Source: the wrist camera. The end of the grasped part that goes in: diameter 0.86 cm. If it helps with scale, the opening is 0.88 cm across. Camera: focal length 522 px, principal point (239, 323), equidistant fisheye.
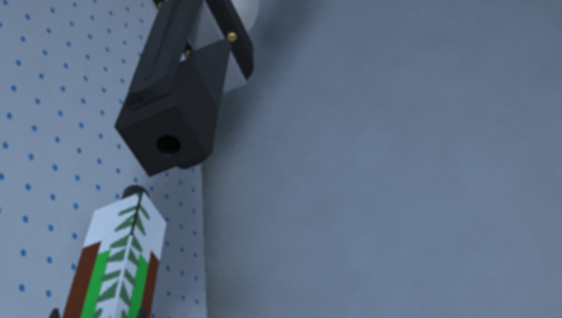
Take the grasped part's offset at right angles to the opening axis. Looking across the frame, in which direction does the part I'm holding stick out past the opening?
To the left.
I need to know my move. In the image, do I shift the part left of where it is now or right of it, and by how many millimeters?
Right of it, 7 mm
